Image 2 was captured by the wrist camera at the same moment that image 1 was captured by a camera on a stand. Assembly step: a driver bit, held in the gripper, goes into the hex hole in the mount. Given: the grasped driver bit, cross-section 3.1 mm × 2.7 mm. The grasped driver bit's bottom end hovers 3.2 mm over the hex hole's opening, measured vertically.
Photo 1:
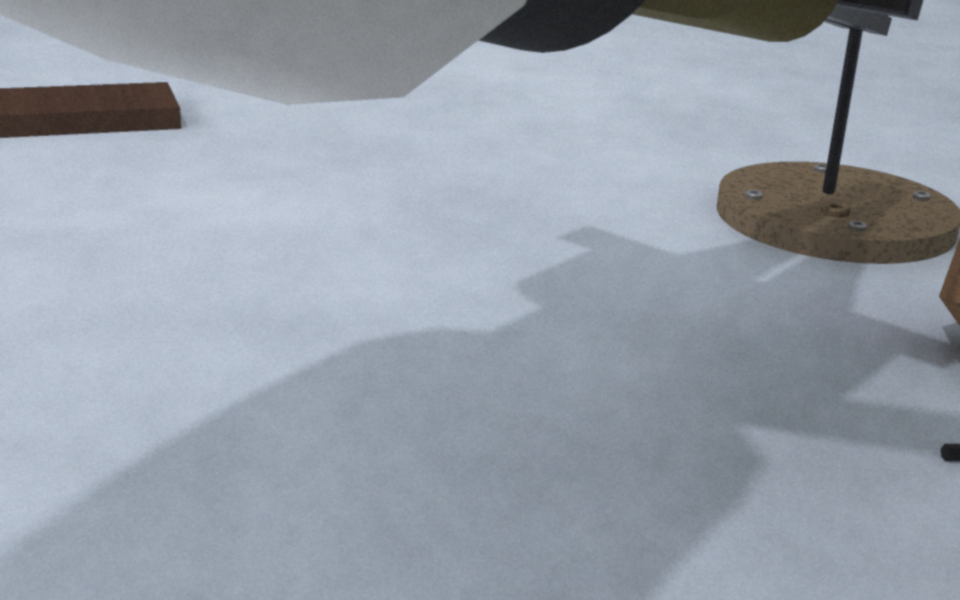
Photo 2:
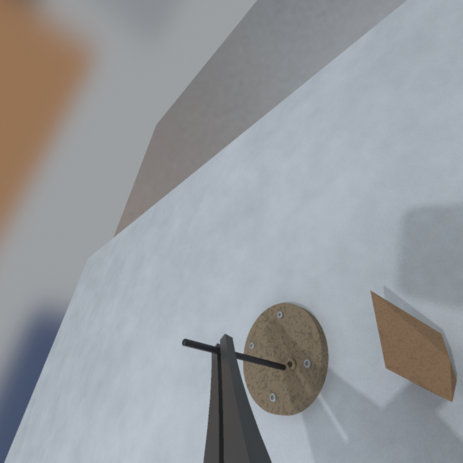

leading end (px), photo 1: (828, 192)
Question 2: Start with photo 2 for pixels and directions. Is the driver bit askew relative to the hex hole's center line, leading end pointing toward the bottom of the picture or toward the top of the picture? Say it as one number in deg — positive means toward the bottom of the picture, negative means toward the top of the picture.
0.0
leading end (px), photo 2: (284, 367)
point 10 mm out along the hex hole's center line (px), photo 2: (277, 360)
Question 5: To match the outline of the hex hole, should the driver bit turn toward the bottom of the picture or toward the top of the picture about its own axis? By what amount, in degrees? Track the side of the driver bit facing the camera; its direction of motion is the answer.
Unclear from this view: probably between 34.0 degrees up and 9.0 degrees down. I'd look again from closer, or from another side.
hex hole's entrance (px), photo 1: (836, 206)
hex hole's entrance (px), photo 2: (289, 364)
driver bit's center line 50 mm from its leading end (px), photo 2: (210, 348)
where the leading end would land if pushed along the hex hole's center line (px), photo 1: (826, 205)
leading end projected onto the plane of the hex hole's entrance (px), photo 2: (288, 368)
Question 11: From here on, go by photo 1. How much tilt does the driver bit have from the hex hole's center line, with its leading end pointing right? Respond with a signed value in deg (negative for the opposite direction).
0.0
